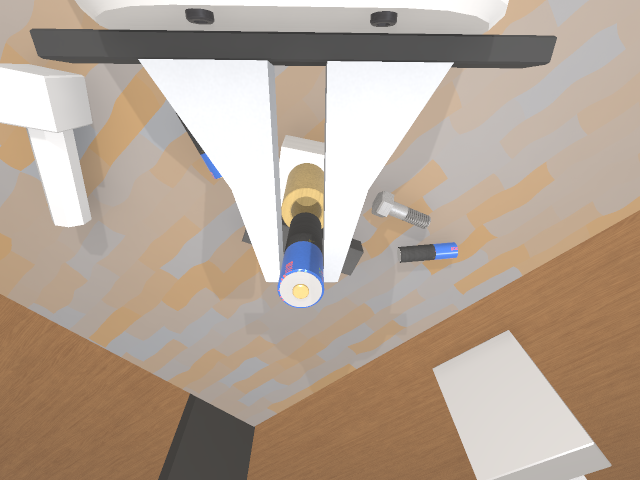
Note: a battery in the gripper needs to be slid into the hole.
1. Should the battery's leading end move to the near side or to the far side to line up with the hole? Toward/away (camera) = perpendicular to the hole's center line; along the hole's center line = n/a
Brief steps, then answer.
Tip at (305, 226), hole at (306, 212)
Gap along the axis ≈ 24.2 mm
Pushed straight in, it lands at (306, 205)
Its miss has a component of 6.7 px to the near side
Scale that way ≈ 1.73 px/mm
Offset = 6.7 / 1.73 = 3.9 mm
=> Far side
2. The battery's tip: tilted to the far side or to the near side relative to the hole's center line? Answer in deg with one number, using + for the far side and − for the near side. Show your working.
If it were straight, the battery would be seen about 28° from end-on
It's seen about 23° from end-on
Its tail end leans 28 - 23 = 5° to the near side, so its tip points to the far side
=> +5
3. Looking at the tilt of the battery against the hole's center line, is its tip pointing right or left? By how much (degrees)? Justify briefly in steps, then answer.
Tip at (305, 226)
50 mm back along its center line: (300, 290)
If it were straight, that would be at (303, 301)
The difference has a component of 2.7 px left
At about 3.26 px/mm, that's 2.7 / 3.26 = 0.8 mm
Its tail end leans asin(0.8 / 50) = 1° that way, so its tip points right
=> 1° right
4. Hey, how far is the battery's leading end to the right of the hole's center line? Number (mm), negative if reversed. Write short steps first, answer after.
Tip at (305, 226), hole at (306, 212)
Gap along the axis ≈ 24.2 mm
Pushed straight in, it lands at (306, 205)
Its miss has a component of 0.0 px right
Scale that way ≈ 1.89 px/mm
Offset = 0.0 / 1.89 = 0.0 mm
=> 0.0
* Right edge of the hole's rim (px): (321, 212)
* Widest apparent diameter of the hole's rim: 30 px
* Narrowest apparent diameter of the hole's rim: 28 px
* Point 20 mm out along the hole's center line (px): (305, 229)
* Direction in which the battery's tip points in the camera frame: [-0.01, -0.43, 0.90]
